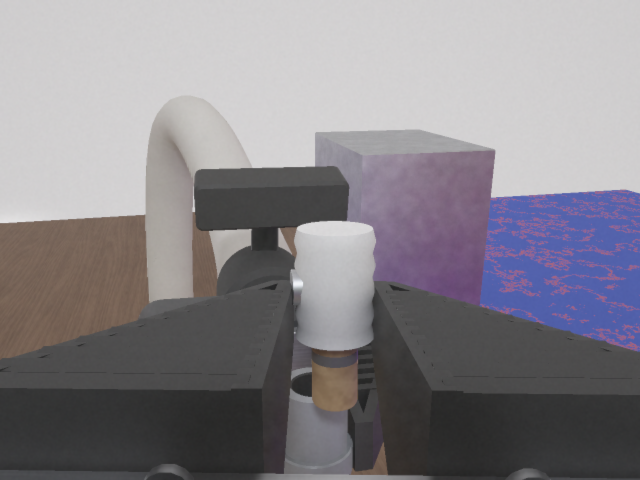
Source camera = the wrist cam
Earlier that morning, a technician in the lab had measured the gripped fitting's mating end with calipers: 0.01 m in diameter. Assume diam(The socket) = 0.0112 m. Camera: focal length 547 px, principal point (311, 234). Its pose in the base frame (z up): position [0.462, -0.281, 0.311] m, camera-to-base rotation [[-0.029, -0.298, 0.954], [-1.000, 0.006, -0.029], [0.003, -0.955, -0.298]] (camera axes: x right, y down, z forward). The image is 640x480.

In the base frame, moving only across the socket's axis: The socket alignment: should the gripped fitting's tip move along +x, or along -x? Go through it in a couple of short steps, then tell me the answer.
Move right ≈ -4.9 mm, along [-0.06, -1.00, 0.00]
Move farther from the camera ≈ 15.7 mm, along [1.00, -0.06, -0.04]
x: -4.9 × -0.06 + 15.7 × 1.0 = 16.0 mm
=> +x
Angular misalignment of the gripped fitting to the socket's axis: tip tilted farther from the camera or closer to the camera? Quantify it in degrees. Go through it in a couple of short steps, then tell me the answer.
Tip at (334, 400)
30 mm back along its center line: (334, 268)
If it were straight, that would be at (336, 271)
The difference has a component of 2.3 px farther from the camera
At about 1.55 px/mm, that's 2.3 / 1.55 = 1.5 mm
Its rear end leans asin(1.5 / 30) = 3° that way, so its tip points closer to the camera
=> 3 degrees closer
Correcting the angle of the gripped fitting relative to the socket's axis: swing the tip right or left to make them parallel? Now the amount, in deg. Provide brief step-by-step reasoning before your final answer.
Tip at (334, 400)
30 mm back along its center line: (334, 268)
If it were straight, that would be at (336, 271)
The difference has a component of 1.4 px left
At about 4.82 px/mm, that's 1.4 / 4.82 = 0.3 mm
Its rear end leans asin(0.3 / 30) = 1° that way, so its tip points right
=> 1 degree left
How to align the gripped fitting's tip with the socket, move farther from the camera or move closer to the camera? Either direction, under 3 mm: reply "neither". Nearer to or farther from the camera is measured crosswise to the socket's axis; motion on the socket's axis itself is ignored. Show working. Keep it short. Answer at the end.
Tip at (334, 400), socket at (313, 384)
Gap along the axis ≈ 5.2 mm
Pushed straight in, it lands at (334, 421)
Its miss has a component of 36.6 px closer to the camera
Scale that way ≈ 2.34 px/mm
Offset = 36.6 / 2.34 = 15.6 mm
=> Farther
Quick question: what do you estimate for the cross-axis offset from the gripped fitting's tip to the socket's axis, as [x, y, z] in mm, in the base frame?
[15.9, 4.0, -0.7]
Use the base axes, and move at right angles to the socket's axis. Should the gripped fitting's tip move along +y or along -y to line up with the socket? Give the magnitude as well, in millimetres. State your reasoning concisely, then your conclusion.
Move right ≈ -4.9 mm, along [-0.06, -1.00, 0.00]
Move farther from the camera ≈ 15.7 mm, along [1.00, -0.06, -0.04]
y: -4.9 × -1.0 + 15.7 × -0.06 = 4.0 mm
=> 4.0 mm +y
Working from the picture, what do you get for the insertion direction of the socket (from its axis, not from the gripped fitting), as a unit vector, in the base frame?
[-0.04, 0.00, -1.00]
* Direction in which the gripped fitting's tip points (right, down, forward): [0.01, 0.98, 0.21]
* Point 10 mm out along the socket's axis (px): (313, 347)
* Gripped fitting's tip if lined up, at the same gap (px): (313, 365)
